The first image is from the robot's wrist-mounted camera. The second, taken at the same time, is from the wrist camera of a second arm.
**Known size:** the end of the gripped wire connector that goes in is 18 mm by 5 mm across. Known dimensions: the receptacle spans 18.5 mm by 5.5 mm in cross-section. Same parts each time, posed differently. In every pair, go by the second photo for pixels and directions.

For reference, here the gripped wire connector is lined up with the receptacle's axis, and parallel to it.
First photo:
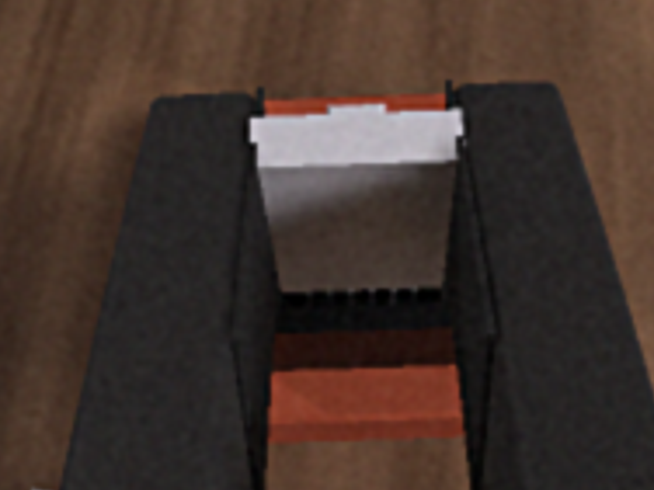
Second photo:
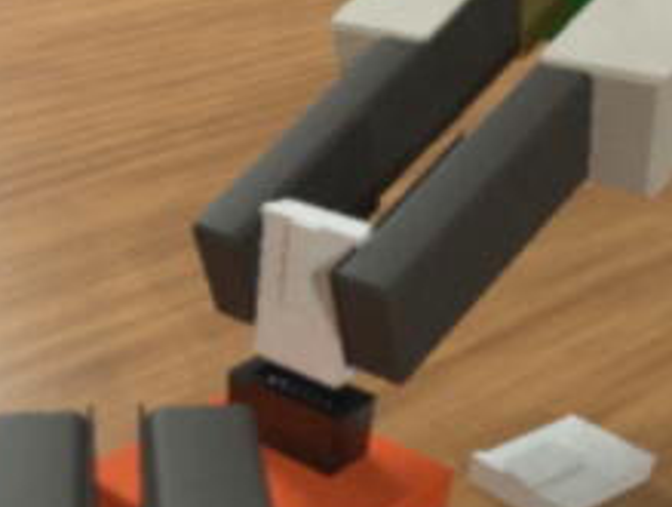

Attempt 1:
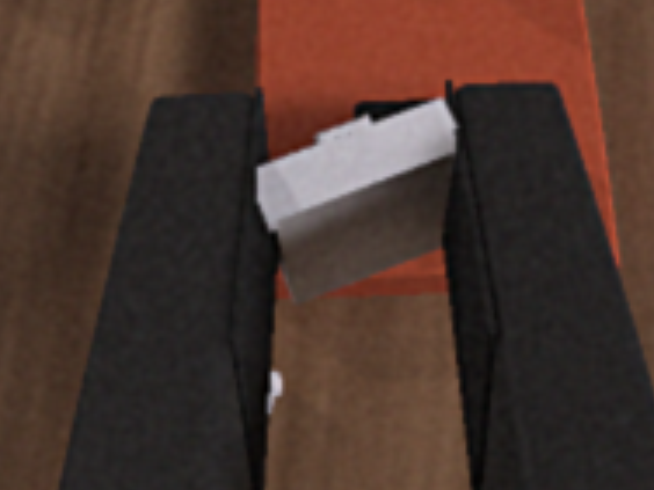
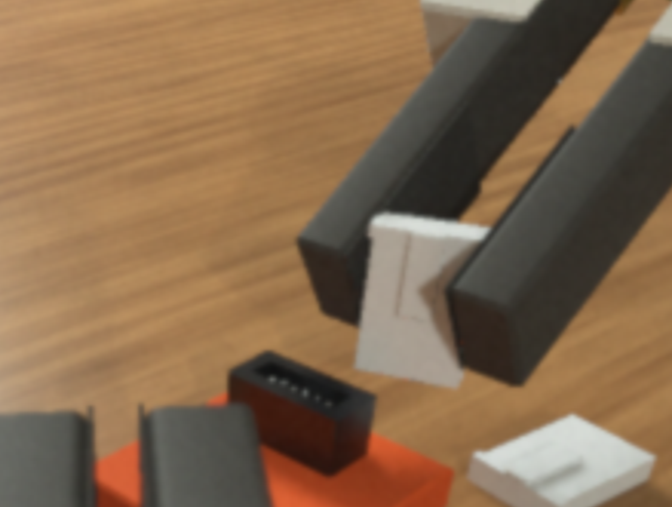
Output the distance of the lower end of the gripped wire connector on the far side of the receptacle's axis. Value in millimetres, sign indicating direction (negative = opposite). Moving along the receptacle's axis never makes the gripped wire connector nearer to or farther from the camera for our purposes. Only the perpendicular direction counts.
+5.9
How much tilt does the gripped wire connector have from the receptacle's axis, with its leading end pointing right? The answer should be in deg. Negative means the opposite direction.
0.0
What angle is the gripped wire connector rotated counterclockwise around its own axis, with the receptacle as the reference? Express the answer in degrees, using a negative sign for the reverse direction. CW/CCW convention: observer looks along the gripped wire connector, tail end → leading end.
+20.5
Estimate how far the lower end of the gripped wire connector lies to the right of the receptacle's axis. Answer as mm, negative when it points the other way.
+18.2
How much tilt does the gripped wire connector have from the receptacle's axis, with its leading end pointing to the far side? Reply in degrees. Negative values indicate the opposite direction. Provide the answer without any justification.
0.0
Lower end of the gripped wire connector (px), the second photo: (408, 373)
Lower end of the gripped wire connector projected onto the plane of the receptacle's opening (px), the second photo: (407, 377)

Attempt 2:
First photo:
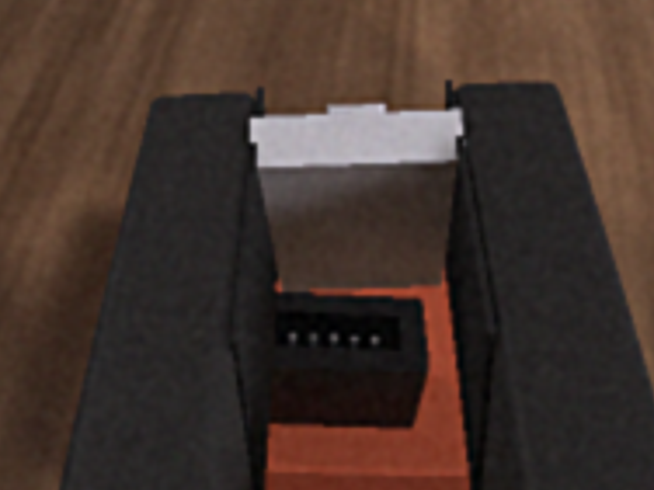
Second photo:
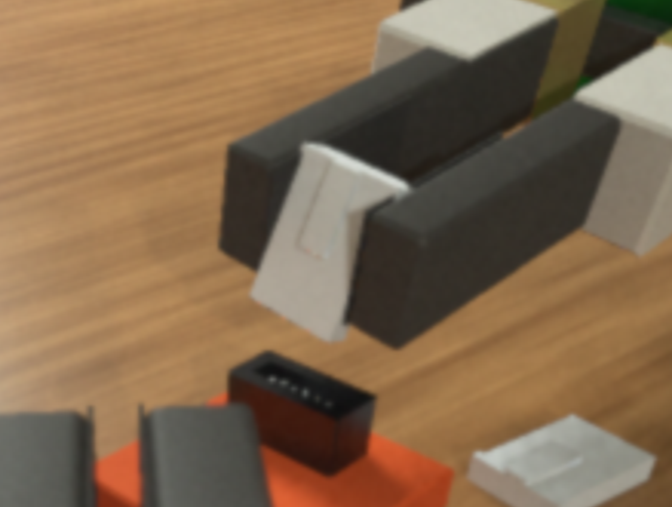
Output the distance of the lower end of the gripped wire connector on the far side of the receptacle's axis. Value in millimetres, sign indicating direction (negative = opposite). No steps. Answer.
+2.2
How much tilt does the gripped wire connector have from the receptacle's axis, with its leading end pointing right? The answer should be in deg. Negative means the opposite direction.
-16.3
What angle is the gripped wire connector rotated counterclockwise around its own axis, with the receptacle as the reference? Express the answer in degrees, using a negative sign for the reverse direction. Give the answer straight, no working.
0.0
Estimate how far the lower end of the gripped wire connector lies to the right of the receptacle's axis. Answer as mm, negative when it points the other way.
-2.1
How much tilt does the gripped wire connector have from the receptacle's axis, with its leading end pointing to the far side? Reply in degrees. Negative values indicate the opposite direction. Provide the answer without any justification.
-9.1
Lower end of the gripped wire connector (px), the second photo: (295, 319)
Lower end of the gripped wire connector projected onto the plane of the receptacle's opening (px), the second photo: (289, 376)

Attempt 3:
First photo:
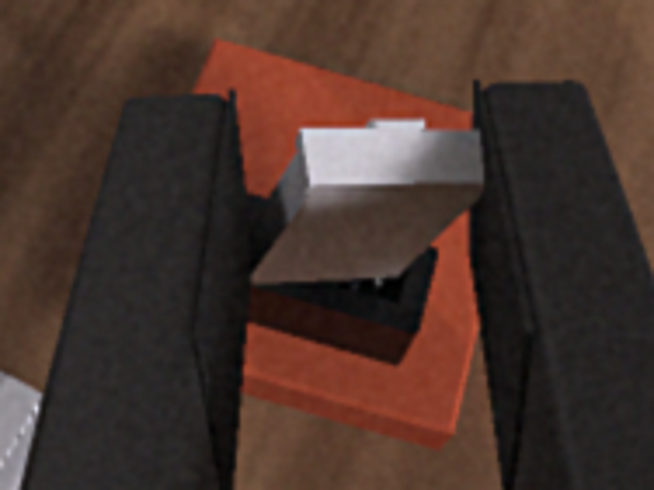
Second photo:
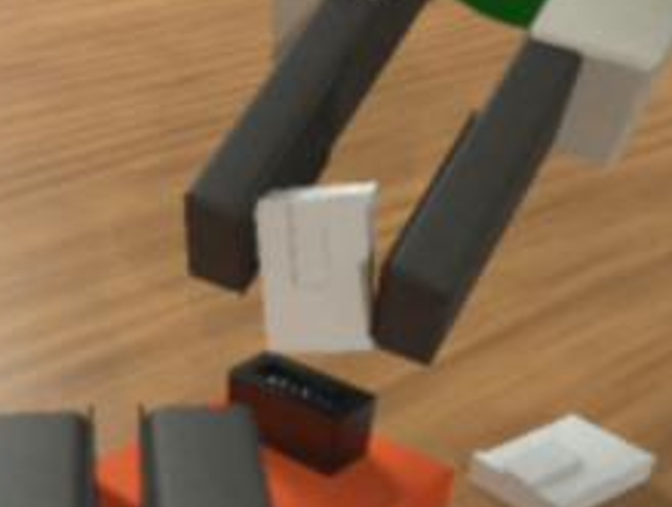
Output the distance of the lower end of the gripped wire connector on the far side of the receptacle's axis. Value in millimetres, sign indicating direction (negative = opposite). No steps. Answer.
+2.0
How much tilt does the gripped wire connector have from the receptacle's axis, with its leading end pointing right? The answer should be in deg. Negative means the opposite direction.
+9.2
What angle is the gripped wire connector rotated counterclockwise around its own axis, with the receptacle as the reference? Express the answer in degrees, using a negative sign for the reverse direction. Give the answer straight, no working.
+25.0
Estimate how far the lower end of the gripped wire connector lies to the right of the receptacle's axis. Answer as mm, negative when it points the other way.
+2.9
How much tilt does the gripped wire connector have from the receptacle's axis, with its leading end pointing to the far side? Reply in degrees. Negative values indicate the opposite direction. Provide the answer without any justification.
-6.3
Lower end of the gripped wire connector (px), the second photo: (321, 347)
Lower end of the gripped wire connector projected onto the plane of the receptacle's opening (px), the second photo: (317, 379)

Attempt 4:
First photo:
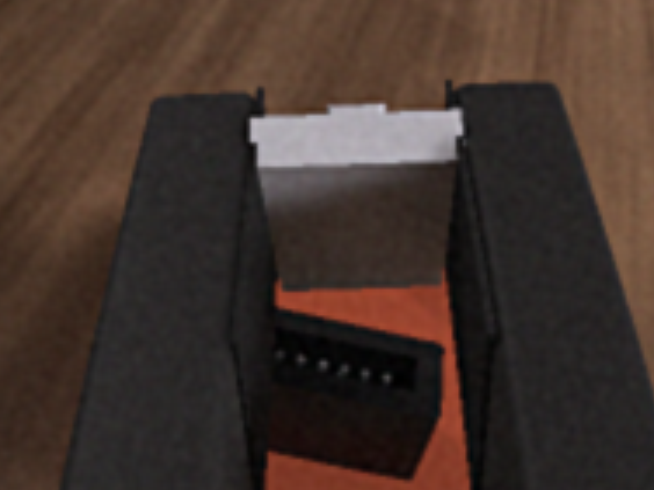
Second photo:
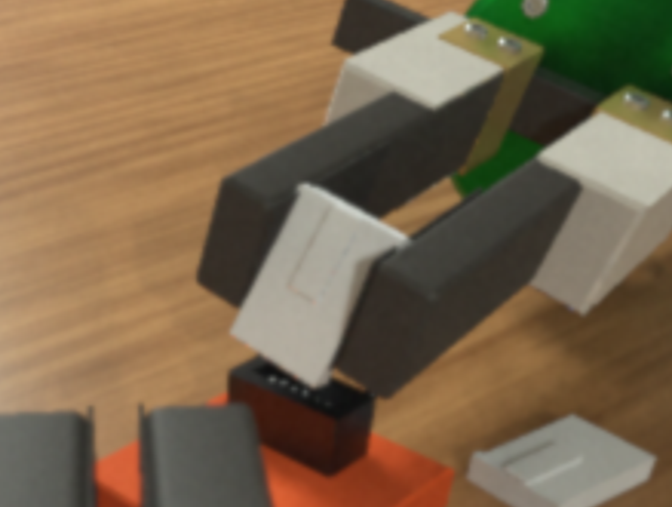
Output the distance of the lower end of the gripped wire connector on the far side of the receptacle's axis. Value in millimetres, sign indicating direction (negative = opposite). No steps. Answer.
-5.4
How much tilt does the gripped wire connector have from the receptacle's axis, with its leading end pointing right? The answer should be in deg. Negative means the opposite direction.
-22.6
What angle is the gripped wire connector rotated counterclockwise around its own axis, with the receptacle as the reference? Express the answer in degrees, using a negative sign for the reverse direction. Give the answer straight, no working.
+8.8
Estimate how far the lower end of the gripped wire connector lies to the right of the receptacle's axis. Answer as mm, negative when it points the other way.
-4.6
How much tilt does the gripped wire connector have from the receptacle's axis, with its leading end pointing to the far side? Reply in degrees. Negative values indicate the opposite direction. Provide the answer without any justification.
-12.7
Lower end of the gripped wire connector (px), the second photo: (276, 359)
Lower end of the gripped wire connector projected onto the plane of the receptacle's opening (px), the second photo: (273, 396)

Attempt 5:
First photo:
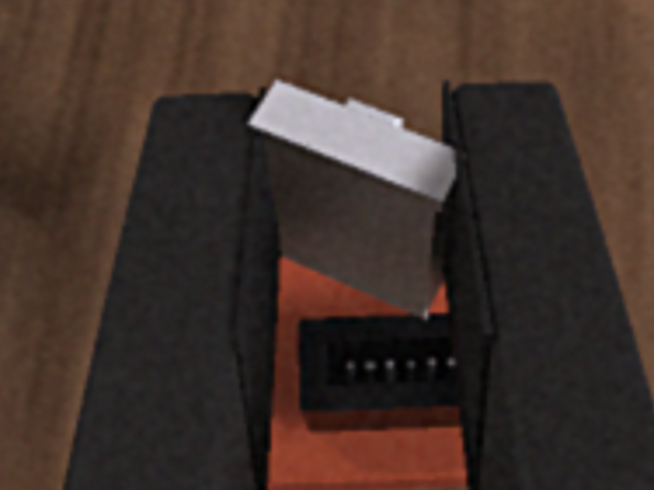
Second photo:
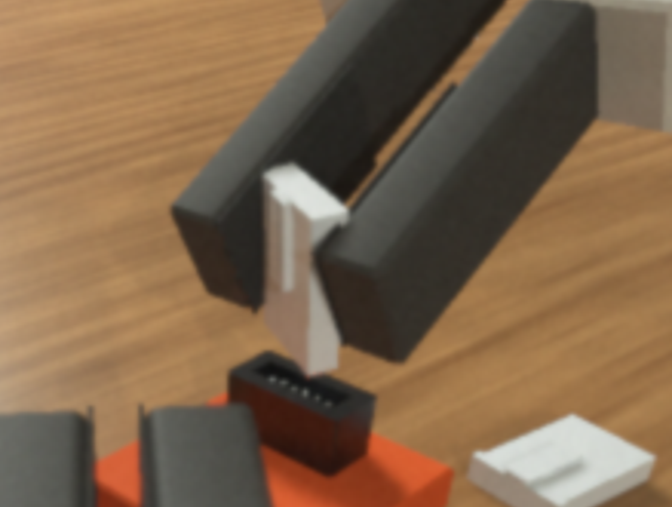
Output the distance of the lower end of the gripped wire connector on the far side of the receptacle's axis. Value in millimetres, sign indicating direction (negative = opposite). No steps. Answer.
-8.6
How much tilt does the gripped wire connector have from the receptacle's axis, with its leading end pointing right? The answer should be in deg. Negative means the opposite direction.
+4.3
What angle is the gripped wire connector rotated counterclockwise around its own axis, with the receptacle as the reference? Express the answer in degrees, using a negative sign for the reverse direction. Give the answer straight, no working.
-27.7
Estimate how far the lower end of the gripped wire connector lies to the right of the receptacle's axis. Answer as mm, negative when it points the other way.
-0.9
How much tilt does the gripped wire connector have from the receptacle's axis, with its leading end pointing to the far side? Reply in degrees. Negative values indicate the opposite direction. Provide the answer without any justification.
+4.0
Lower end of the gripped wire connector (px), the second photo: (299, 346)
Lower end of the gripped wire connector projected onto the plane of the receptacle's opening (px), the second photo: (293, 407)
